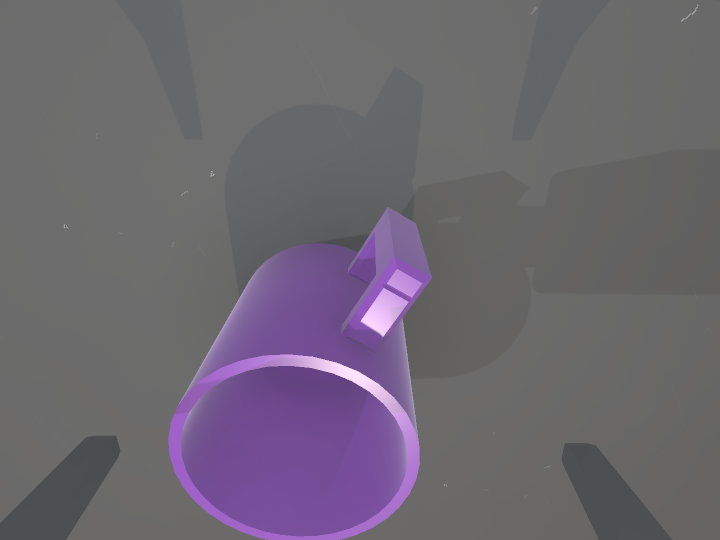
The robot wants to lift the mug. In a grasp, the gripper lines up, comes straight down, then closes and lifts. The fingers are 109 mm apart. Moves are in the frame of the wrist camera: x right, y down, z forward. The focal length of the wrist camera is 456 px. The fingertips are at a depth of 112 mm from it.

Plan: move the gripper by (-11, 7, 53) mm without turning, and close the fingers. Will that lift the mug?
Yes

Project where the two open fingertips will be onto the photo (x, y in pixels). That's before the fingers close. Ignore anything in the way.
(164, 408) and (467, 413)

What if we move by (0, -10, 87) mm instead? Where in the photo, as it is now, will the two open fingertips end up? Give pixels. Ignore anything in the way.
(223, 345) and (473, 348)
